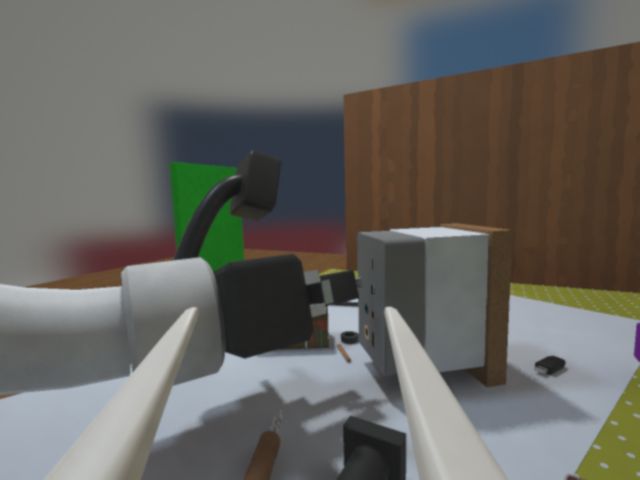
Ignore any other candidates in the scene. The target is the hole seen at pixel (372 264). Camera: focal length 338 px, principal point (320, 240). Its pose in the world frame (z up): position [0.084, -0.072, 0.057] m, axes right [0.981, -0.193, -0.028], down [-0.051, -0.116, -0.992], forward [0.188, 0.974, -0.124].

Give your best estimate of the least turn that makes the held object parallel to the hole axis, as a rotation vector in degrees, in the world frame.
[0, 4, -6]
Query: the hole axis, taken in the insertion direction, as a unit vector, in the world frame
[1.00, 0.00, 0.00]
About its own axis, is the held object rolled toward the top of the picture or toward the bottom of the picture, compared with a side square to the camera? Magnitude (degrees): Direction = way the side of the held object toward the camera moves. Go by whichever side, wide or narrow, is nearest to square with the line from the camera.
Can't tell exactly from this view: probably between 33° up and 12° down. A closer look or another angle would help.
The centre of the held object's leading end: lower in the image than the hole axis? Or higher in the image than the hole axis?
Lower
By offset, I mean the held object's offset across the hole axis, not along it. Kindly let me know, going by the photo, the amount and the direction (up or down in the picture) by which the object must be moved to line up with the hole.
Up, 13.4 mm
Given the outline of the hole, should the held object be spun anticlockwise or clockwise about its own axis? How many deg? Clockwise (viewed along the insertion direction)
Can't tell exactly from this view: somewhere between 43° clockwise and 2° anticlockwise. I'd look again from closer, or from another side.
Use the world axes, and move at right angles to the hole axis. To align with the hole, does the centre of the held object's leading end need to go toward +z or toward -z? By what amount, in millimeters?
14.8 mm +z
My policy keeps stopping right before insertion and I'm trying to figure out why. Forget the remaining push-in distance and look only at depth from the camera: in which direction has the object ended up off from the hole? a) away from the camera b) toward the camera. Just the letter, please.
a
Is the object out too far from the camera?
Yes
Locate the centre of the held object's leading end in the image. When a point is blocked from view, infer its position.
(361, 282)
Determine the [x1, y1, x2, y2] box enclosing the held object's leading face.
[360, 277, 362, 287]
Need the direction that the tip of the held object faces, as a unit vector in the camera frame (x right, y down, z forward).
[0.95, -0.13, 0.28]
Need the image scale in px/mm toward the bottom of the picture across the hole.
1.3
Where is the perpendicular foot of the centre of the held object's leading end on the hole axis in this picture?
(362, 265)
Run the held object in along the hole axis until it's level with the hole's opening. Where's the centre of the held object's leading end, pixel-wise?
(370, 281)
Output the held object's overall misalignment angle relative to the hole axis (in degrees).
7
